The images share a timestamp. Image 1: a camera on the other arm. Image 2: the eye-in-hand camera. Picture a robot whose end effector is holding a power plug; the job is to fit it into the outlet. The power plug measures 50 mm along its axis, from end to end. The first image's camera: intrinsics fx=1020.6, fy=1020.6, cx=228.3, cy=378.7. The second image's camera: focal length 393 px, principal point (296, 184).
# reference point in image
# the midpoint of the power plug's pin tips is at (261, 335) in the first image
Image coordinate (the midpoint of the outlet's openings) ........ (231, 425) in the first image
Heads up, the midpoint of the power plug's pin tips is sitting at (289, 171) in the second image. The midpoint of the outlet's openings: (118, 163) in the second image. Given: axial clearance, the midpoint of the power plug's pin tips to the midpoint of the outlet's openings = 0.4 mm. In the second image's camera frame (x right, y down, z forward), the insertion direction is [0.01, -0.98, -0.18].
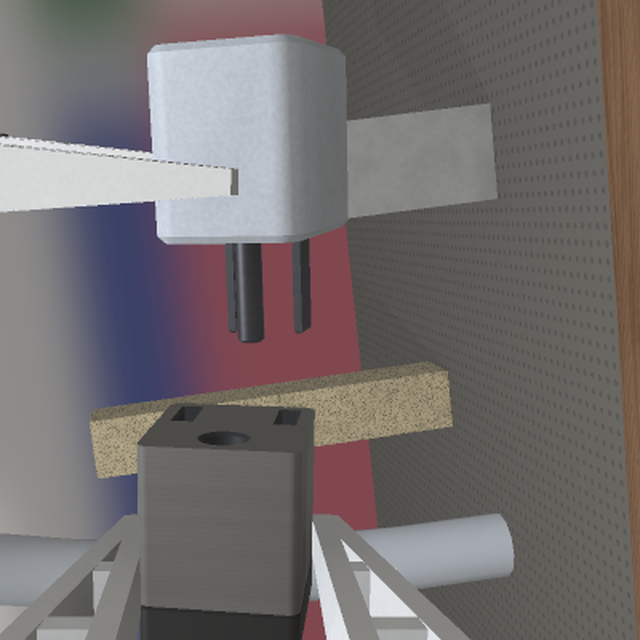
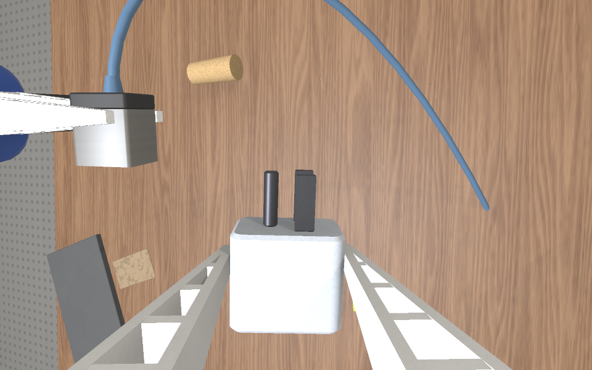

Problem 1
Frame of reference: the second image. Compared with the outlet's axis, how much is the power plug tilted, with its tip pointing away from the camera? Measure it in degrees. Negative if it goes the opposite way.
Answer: 1.8
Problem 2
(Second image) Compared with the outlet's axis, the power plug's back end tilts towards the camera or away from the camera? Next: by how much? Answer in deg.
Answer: Towards, 1.8°
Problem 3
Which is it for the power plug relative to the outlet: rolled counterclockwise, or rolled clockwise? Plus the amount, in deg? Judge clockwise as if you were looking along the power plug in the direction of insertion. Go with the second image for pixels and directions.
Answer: Clockwise, 11.2°
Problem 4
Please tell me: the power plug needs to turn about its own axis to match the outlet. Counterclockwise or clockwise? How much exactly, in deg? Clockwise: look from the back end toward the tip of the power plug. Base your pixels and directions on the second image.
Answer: Counterclockwise, 11.2°
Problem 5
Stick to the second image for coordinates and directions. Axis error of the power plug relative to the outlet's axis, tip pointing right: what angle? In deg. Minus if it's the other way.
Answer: 1.8
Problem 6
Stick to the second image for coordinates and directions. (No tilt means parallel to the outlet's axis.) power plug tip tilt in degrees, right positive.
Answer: 1.8
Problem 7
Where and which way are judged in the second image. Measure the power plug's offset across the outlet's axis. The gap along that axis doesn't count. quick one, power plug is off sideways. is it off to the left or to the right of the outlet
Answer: to the right
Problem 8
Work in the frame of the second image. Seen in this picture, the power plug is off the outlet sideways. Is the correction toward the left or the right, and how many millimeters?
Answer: Toward the left, 56.8 mm
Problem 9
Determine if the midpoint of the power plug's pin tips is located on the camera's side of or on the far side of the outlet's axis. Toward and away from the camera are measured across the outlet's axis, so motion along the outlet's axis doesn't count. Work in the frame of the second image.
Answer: Camera's side
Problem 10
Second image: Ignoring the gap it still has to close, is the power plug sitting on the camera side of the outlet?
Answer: Yes
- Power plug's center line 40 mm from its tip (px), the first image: (253, 107)
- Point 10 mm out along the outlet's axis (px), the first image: (231, 343)
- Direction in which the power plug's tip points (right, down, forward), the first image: [0.04, 0.98, 0.22]
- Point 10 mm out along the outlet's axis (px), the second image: (121, 190)
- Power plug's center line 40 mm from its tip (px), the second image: (286, 288)
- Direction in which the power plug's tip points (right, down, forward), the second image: [0.03, -0.99, -0.15]
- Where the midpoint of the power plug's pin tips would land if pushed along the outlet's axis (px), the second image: (289, 170)
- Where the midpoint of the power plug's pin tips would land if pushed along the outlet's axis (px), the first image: (261, 337)
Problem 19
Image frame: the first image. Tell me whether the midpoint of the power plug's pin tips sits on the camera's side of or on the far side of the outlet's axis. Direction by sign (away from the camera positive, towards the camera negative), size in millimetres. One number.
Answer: 63.7
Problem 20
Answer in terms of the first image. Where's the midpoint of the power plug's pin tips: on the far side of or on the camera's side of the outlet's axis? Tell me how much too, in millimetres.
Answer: Far side, 63.7 mm
